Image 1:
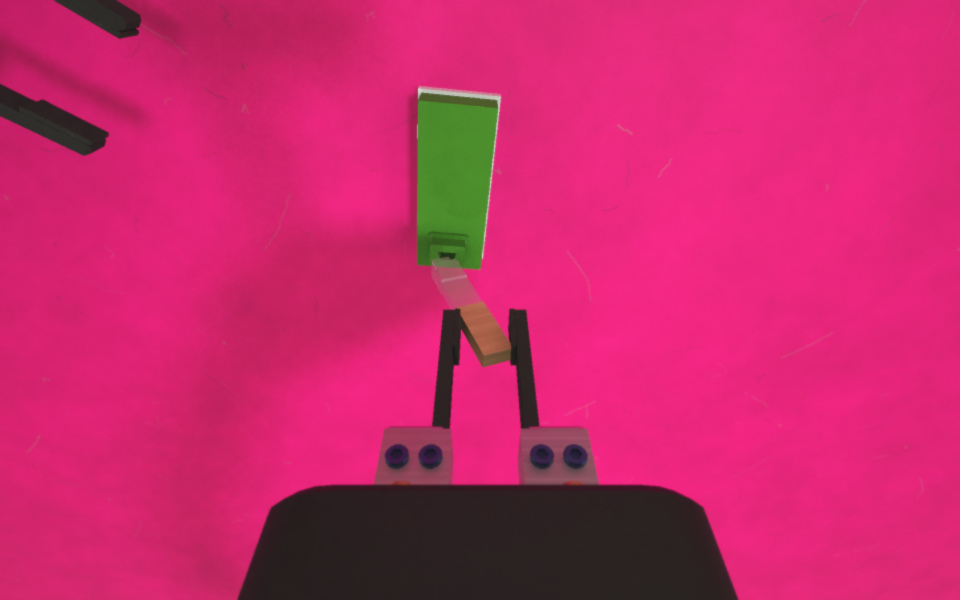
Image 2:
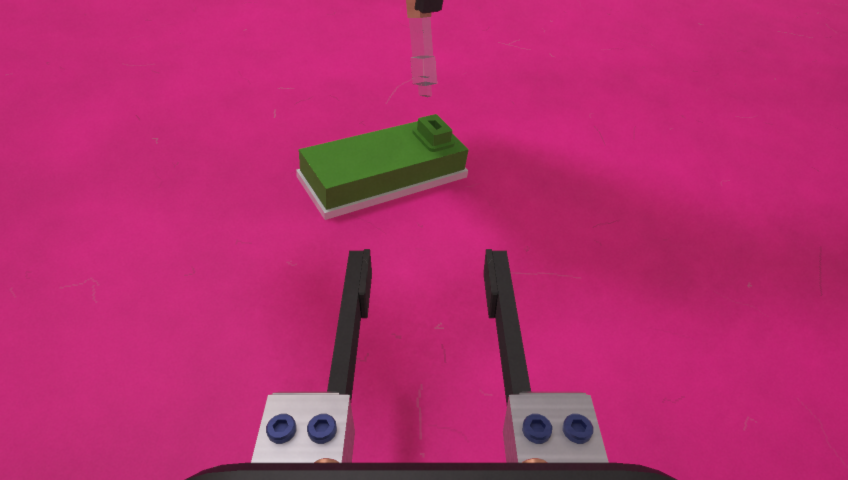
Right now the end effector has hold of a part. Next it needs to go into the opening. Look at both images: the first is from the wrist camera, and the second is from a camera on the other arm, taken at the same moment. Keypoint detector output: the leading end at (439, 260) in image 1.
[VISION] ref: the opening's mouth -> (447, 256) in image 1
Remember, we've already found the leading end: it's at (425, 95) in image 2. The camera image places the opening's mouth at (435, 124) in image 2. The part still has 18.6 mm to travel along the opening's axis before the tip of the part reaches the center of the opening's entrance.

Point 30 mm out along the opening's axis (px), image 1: (442, 295)
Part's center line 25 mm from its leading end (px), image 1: (461, 297)
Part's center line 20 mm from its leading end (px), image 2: (422, 49)
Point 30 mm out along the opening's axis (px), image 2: (443, 66)
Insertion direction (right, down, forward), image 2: [-0.11, 0.70, 0.70]
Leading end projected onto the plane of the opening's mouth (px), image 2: (421, 130)
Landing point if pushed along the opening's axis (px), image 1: (442, 238)
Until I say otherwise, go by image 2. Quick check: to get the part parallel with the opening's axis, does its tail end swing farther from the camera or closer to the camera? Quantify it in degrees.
19° closer
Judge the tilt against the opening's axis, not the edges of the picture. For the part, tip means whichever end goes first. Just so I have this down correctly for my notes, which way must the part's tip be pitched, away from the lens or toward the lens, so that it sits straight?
Away
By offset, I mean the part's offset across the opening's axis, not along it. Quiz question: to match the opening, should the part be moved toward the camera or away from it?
Away from it
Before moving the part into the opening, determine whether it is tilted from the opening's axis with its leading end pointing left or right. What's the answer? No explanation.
Right
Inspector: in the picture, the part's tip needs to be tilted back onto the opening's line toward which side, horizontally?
Left
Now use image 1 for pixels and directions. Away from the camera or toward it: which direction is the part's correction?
Away from the camera.
